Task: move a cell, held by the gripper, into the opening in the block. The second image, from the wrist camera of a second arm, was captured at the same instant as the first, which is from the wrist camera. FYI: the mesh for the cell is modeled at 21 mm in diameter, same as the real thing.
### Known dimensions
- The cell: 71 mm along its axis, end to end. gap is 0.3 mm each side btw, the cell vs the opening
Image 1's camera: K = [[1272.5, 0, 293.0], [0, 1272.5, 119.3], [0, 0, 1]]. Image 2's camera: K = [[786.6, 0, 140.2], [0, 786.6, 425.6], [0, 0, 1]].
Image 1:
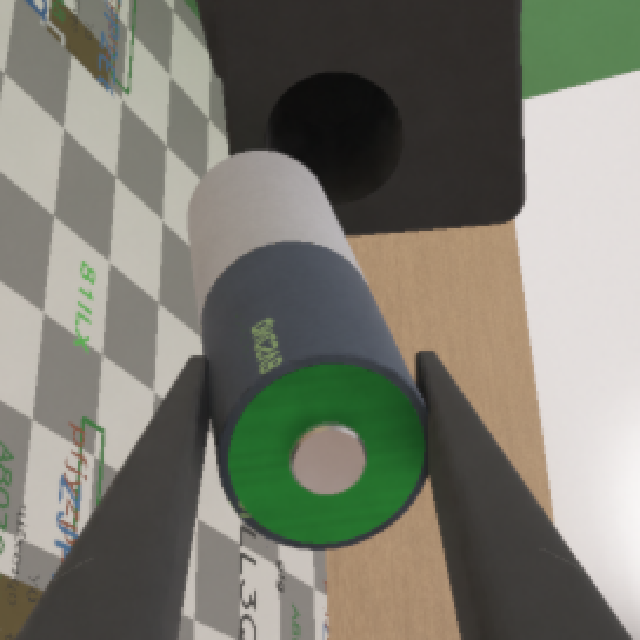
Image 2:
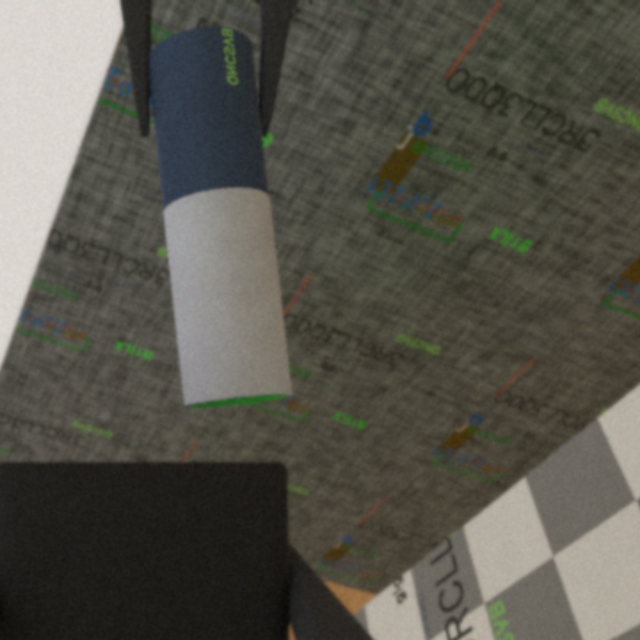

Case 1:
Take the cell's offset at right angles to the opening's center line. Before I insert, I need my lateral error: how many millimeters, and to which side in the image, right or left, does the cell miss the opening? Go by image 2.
12 mm, right
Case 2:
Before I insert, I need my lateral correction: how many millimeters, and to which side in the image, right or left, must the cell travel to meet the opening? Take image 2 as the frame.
12 mm, left
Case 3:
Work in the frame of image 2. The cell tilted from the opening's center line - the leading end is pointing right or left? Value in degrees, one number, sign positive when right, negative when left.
6
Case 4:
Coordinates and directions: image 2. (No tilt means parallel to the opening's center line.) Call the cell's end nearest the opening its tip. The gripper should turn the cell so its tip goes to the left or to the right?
So the tip goes to the left.
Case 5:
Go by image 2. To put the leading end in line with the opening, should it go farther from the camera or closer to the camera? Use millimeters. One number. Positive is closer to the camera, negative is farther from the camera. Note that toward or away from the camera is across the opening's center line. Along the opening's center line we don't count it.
9
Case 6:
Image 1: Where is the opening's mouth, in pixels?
(334, 138)
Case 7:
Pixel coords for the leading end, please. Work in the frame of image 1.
(257, 217)
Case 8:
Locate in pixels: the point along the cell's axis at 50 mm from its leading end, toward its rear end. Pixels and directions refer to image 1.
(300, 364)
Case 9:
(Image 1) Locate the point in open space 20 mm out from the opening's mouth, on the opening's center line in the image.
(341, 179)
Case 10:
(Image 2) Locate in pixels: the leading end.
(237, 402)
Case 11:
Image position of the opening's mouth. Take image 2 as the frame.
(175, 462)
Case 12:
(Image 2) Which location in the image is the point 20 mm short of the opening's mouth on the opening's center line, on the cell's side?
(175, 354)
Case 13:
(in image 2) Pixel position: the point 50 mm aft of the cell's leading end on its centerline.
(210, 152)
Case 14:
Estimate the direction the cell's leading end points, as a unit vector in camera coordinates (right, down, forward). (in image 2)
[0.11, 0.99, -0.04]
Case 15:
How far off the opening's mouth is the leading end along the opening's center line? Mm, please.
12 mm
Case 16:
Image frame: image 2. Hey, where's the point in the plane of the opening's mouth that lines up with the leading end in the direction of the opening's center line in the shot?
(238, 462)
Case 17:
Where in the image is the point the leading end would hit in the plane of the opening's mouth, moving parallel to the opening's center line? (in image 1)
(258, 192)
